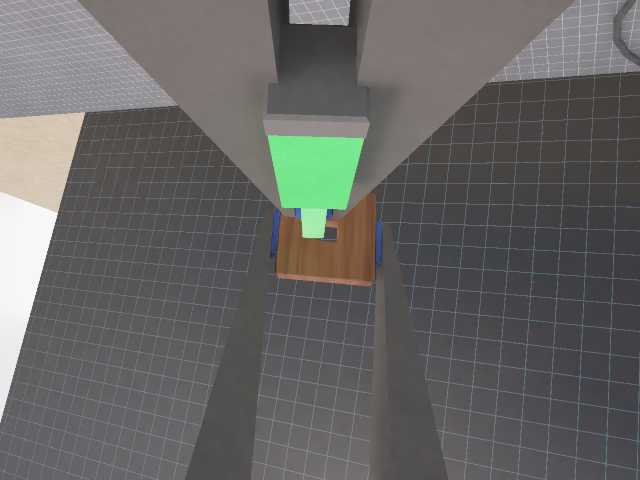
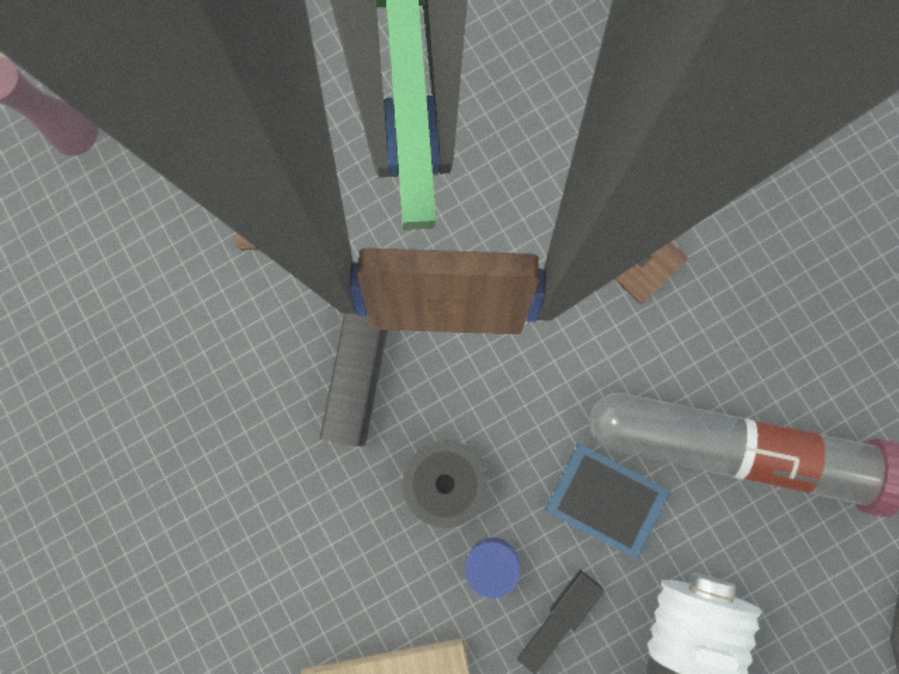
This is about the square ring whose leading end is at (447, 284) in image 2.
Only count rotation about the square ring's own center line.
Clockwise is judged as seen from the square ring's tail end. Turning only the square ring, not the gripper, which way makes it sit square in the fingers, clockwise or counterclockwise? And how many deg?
0°
